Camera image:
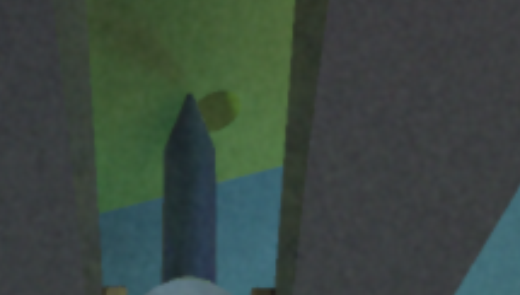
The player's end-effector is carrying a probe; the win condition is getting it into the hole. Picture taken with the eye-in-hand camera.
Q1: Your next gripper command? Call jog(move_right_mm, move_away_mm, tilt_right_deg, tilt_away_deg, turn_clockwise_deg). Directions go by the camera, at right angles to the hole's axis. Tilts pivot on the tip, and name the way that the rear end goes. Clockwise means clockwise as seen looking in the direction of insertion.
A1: jog(1.8, 5.6, 19, 7, 0)
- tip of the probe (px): (190, 96)
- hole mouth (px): (215, 111)
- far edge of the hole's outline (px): (223, 128)
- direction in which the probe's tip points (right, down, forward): [-0.01, -0.84, 0.55]
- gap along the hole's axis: 1.2 mm
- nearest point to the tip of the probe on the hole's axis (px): (218, 118)
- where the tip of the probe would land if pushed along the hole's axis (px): (186, 88)
